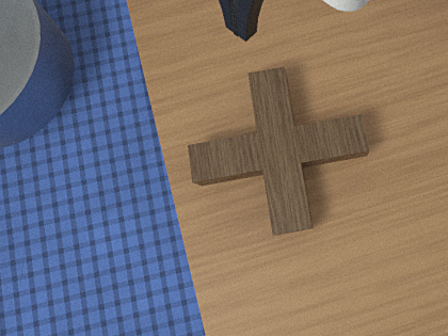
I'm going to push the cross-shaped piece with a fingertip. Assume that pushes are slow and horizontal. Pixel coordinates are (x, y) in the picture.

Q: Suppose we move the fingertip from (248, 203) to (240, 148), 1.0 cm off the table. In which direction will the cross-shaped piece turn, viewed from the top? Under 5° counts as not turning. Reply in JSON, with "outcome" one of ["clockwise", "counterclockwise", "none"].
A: {"outcome": "clockwise"}
